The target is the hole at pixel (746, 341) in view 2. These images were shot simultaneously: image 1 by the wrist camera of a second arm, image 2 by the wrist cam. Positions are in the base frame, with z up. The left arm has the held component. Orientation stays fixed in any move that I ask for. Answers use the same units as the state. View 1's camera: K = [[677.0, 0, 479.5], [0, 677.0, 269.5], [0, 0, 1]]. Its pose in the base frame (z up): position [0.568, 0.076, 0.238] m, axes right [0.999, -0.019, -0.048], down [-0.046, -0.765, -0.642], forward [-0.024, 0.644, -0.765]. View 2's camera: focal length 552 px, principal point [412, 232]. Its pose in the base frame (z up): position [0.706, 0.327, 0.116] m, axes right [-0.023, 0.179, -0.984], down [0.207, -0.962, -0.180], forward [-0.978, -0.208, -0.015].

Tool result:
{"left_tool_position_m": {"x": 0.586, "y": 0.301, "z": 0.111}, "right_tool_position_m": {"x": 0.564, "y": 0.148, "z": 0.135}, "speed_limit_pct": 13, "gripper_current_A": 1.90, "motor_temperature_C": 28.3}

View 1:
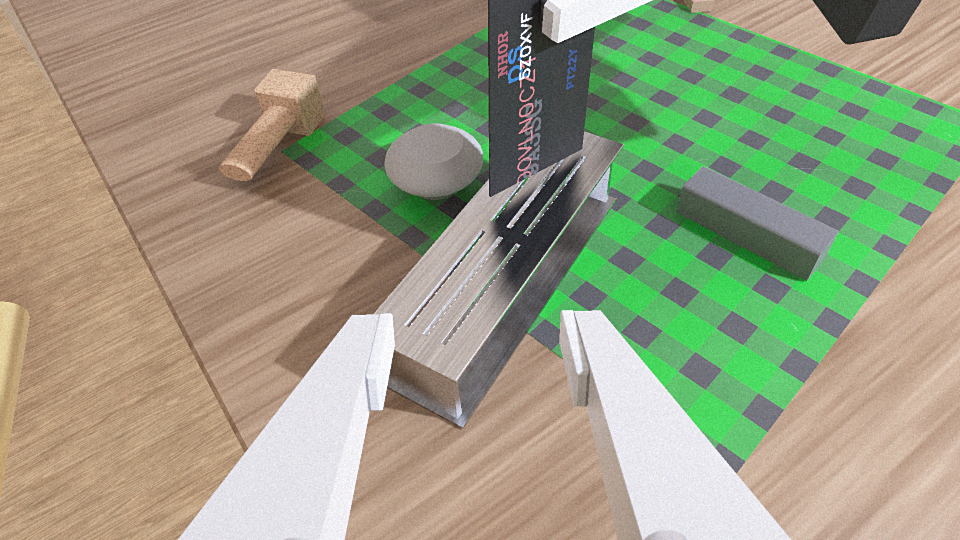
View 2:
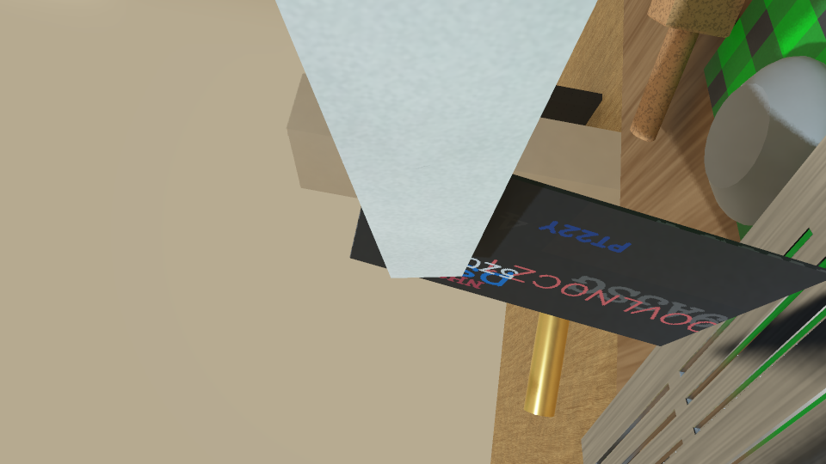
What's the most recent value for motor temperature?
28.3 C
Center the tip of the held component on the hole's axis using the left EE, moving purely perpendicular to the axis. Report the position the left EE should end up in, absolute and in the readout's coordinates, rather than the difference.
{"x": 0.587, "y": 0.296, "z": 0.111}
